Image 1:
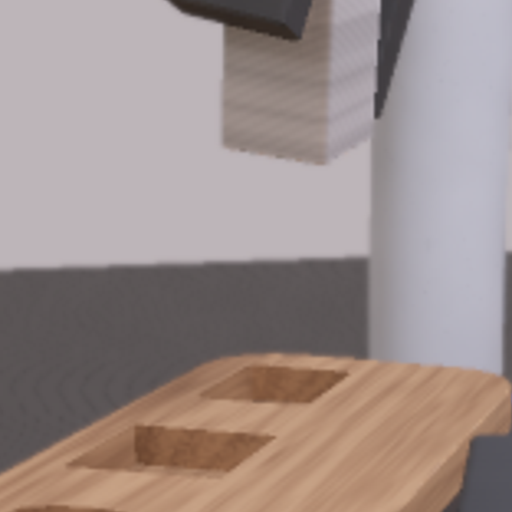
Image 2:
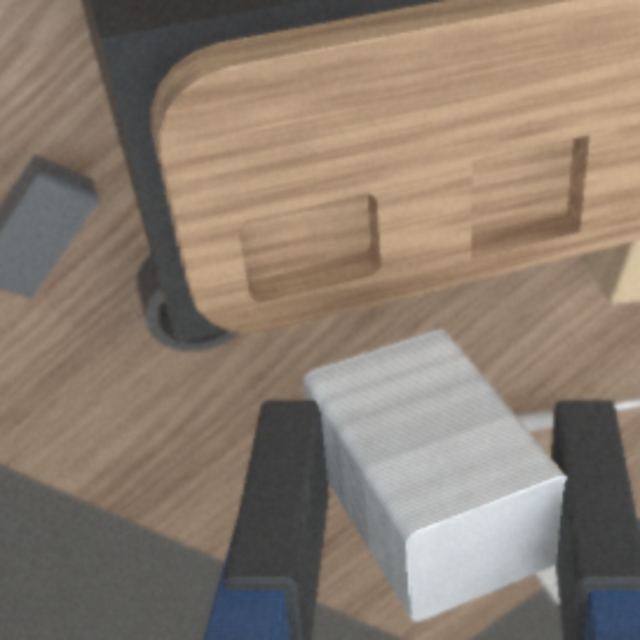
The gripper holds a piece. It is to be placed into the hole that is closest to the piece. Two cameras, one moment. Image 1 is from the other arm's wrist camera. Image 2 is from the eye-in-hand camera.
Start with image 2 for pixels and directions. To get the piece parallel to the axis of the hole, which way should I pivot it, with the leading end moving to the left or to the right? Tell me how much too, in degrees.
right, 8°
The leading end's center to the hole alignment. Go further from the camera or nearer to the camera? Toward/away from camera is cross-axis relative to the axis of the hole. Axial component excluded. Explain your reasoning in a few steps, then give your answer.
Image 2: leading end at (378, 394), hole at (312, 248)
Image 1: leading end at (299, 141), hole at (277, 384)
Let g be the gap along the axis, d the offset away from image 2's camera, and s the offset to the right in image 2
s ≈ 0.4 mm
In image 2 it looks 22.0 mm out along the axis: 0.66 g + 0.75 d = 22.0
In image 1 it looks 36.4 mm out along the axis: 0.97 g + 0.03 d - 0.24 s = 36.4
Solving: g = 37.7 mm, d = -3.9 mm
So: further
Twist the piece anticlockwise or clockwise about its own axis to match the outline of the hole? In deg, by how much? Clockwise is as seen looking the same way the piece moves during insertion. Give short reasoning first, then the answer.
Across its leading end, its midline runs from (306, 418) to (447, 370)
Matched to the hole, that would run from (307, 420) to (447, 368)
So it's rolled about 2° clockwise
So: anticlockwise, 2°
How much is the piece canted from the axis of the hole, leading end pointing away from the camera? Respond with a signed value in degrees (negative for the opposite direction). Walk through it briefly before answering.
If it were straight, the piece would be seen about 49° from end-on
It's seen about 46° from end-on
Its rear end leans 49 - 46 = 3° nearer to the camera, so its leading end points further from the camera
So: 3
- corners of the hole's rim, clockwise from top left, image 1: (193, 397), (250, 364), (354, 372), (306, 406)
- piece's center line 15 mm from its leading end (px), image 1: (303, 41)
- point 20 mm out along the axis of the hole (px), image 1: (275, 257)
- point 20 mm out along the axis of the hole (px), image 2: (347, 329)
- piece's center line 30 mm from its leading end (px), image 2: (480, 538)
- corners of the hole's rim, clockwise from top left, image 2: (236, 222), (376, 190), (381, 273), (251, 304)
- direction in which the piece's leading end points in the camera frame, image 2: [-0.45, -0.57, 0.68]
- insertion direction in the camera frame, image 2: [-0.34, -0.68, 0.65]
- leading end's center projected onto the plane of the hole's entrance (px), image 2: (308, 231)
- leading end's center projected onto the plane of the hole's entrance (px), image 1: (301, 385)
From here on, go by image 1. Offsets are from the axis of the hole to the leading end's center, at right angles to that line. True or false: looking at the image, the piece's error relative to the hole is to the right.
True
